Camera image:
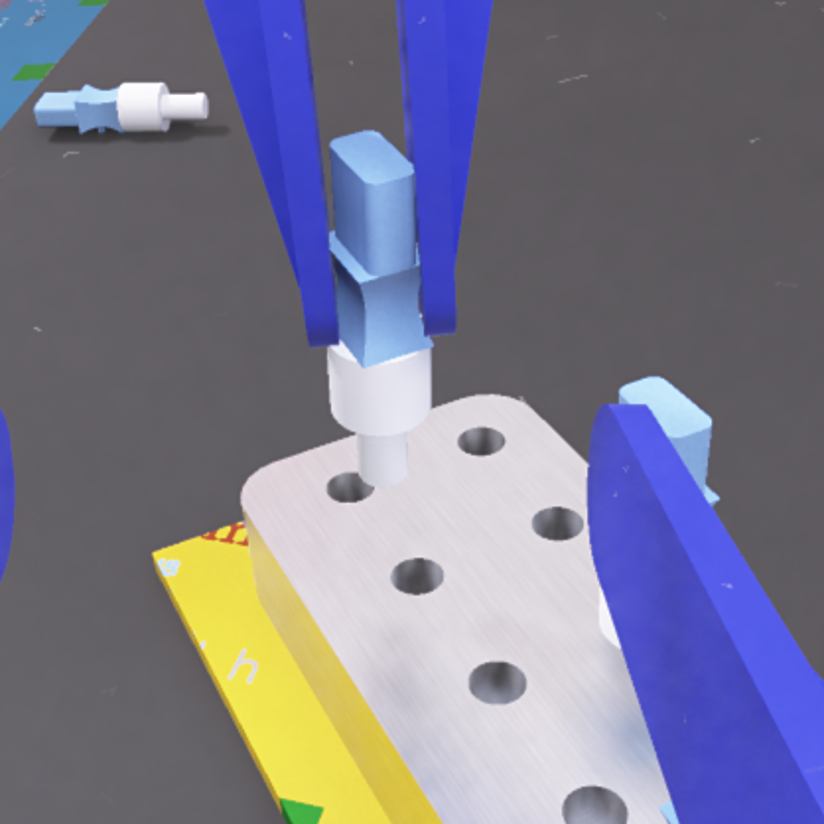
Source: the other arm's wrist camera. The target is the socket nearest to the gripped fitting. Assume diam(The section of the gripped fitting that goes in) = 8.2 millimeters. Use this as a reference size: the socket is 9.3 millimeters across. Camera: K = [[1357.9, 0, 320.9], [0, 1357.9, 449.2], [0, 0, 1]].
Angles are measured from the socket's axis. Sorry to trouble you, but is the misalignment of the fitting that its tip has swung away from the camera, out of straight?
Yes
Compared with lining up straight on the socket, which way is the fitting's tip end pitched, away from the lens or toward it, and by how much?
Away from the lens, 3°
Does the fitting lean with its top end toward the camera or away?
toward
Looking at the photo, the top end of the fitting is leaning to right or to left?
right
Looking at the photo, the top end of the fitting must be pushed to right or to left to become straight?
left
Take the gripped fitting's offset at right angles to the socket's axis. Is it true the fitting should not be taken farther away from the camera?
Yes
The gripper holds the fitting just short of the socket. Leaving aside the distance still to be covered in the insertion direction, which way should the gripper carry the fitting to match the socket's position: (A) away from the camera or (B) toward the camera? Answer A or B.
B
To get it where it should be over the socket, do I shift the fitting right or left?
right
